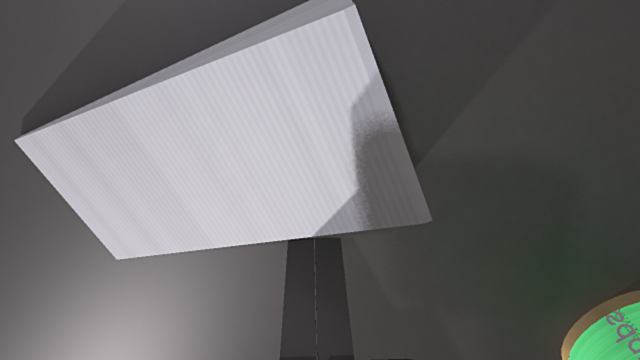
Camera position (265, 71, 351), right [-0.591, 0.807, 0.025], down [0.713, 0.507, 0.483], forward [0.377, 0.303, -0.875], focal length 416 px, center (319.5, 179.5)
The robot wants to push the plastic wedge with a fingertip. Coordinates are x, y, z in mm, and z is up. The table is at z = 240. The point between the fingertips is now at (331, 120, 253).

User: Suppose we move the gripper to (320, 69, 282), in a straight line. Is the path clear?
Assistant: No.

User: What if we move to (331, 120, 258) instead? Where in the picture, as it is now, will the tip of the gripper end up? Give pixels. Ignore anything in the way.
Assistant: (315, 273)

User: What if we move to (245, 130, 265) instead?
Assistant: (600, 53)

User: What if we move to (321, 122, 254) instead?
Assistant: (341, 244)

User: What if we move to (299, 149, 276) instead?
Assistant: (486, 291)
